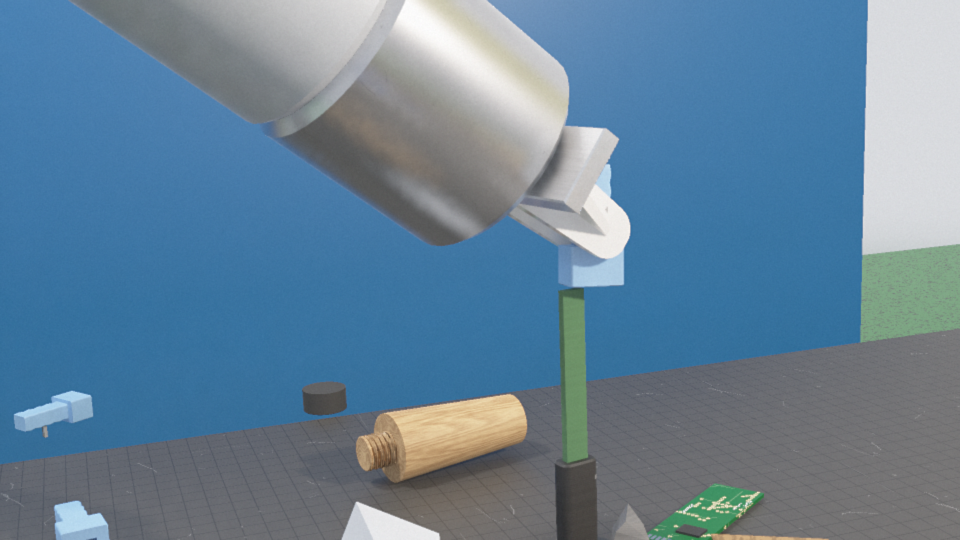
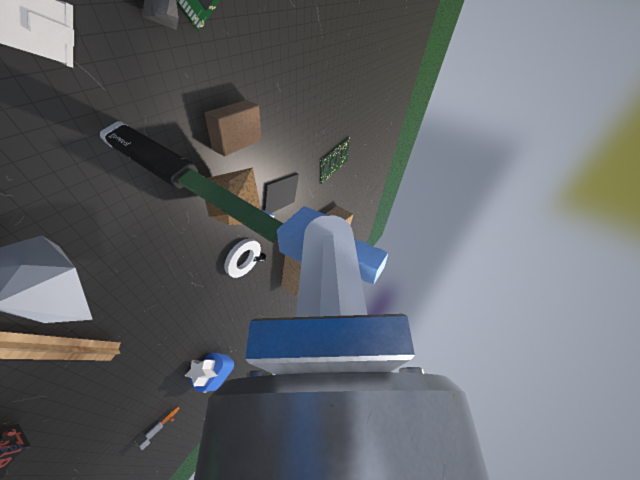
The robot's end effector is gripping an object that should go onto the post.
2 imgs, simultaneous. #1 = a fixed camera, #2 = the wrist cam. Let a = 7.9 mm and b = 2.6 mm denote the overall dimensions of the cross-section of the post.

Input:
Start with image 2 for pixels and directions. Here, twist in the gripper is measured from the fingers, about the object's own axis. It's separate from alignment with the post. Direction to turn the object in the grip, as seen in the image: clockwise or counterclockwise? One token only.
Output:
counterclockwise
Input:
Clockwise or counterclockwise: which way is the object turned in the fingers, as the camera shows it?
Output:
clockwise
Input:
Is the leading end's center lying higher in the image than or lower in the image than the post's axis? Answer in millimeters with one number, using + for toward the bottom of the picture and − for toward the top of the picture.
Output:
-4.2
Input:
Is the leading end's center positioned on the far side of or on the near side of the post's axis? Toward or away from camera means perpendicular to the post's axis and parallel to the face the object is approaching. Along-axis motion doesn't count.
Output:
far side
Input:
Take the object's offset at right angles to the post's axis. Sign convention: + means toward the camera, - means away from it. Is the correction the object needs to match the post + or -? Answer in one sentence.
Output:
The correction is +.
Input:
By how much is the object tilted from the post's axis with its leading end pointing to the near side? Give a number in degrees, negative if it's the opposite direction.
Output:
-2
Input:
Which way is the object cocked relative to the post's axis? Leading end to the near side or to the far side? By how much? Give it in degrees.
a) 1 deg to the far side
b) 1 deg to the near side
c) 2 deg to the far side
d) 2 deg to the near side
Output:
c
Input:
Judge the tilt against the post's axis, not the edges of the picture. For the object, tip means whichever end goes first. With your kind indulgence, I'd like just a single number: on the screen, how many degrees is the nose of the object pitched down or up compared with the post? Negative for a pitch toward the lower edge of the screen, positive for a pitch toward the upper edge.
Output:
-5°
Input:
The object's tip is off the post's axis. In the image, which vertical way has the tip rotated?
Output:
Down
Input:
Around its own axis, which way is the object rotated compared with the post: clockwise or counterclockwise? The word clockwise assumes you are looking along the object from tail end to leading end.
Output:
clockwise
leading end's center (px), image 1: (590, 284)
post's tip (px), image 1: (571, 289)
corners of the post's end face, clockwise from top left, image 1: (558, 290), (579, 286), (584, 288), (562, 291)
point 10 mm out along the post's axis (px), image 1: (570, 256)
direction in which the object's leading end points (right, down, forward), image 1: [0.01, 1.00, 0.10]
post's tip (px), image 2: (278, 233)
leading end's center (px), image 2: (291, 228)
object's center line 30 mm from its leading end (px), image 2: (363, 260)
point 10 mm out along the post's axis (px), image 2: (300, 246)
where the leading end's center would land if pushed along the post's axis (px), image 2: (289, 227)
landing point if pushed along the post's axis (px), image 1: (590, 288)
